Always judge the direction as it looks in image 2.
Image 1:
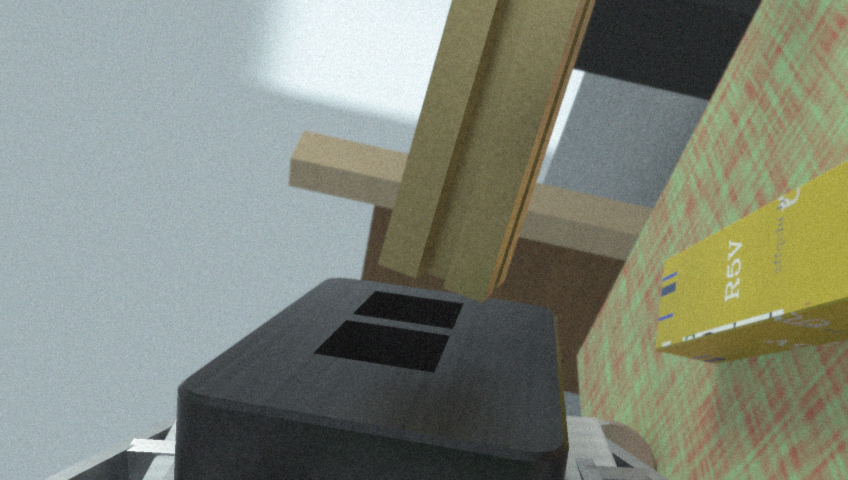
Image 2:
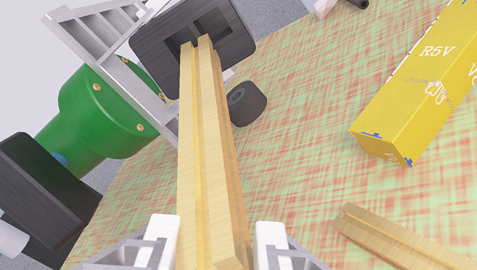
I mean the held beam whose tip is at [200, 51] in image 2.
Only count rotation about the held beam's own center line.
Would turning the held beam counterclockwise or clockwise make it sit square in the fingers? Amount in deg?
Clockwise, 27°
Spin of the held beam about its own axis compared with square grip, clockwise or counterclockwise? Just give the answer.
Counterclockwise
